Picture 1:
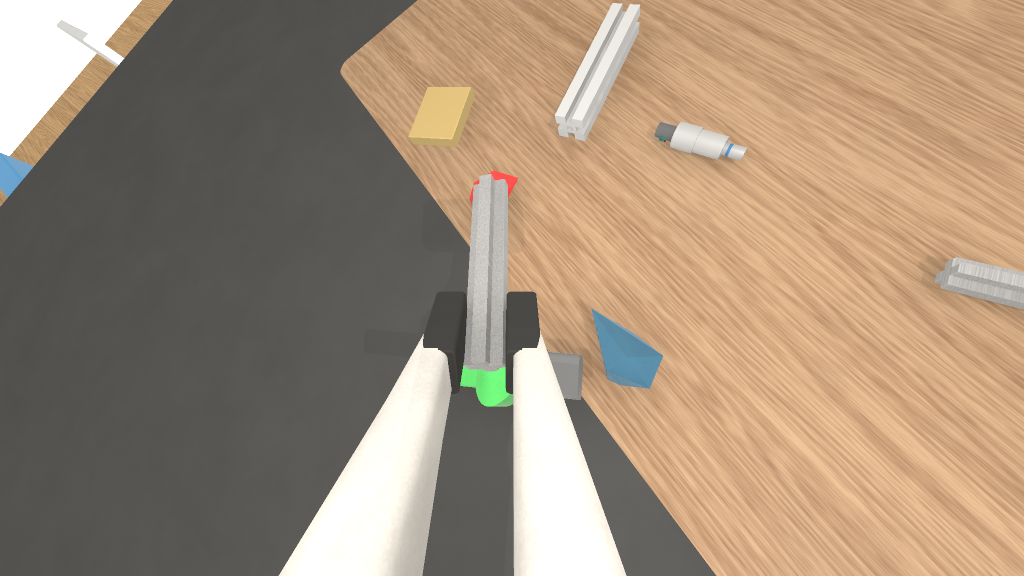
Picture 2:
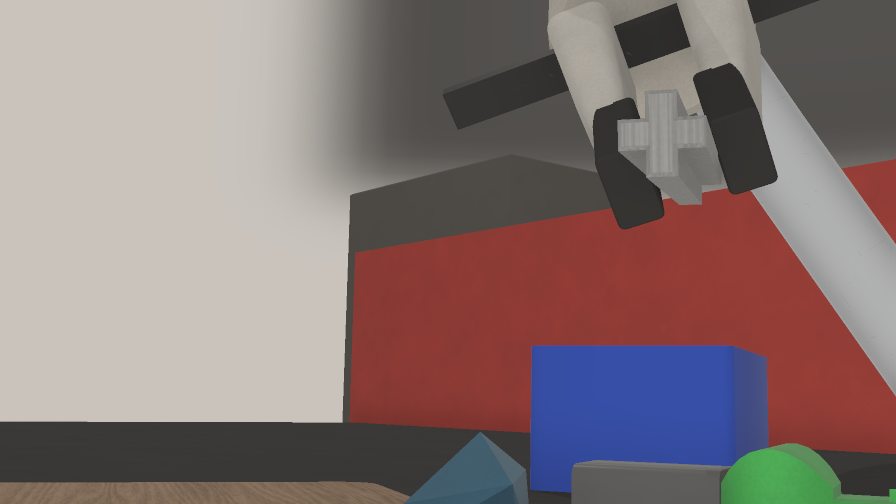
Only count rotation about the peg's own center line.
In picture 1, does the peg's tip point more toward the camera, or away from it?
Away
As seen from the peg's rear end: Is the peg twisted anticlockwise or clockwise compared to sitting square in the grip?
Anticlockwise
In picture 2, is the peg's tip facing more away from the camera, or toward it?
Toward
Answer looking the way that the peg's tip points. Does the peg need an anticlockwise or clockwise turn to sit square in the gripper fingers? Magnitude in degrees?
16° clockwise
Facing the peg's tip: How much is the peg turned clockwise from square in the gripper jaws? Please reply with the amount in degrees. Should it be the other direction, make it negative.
+16
